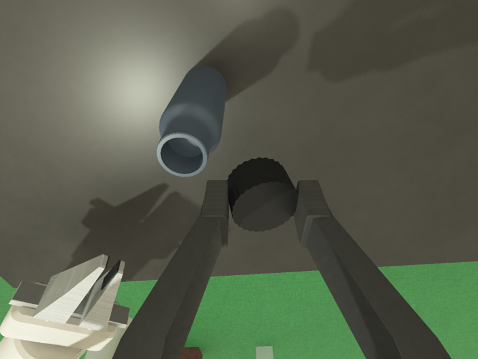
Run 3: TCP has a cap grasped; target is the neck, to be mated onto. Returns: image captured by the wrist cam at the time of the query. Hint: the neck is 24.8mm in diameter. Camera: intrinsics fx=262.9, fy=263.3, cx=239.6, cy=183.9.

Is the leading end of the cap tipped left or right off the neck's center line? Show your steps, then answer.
Leading end at (256, 183)
10 mm back along its center line: (261, 196)
If it were straight, that would be at (257, 196)
The difference has a component of 4.2 px right
At about 2.1 px/mm, that's 4.2 / 2.1 = 2.0 mm
Its back end leans asin(2.0 / 10) = 12° that way, so its leading end points left
Answer: Left
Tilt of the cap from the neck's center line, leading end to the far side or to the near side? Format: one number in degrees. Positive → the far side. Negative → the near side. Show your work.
Leading end at (256, 183)
10 mm back along its center line: (261, 196)
If it were straight, that would be at (257, 196)
The difference has a component of 0.4 px to the far side
At about 1.66 px/mm, that's 0.4 / 1.66 = 0.2 mm
Its back end leans asin(0.2 / 10) = 1° that way, so its leading end points to the near side
Answer: -1
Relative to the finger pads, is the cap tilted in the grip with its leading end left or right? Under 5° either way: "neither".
Left
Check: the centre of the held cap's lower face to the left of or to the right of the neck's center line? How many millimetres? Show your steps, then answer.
Leading end at (256, 183), neck at (181, 156)
Gap along the axis ≈ 3.4 mm
Pushed straight on, it lands at (256, 179)
Its miss has a component of 76.1 px right
Scale that way ≈ 2.03 px/mm
Offset = 76.1 / 2.03 = 37.5 mm
Answer: 37.5 mm right
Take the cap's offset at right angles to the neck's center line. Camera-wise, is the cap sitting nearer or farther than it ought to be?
farther
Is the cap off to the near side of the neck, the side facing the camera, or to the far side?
far
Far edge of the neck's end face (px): (181, 176)
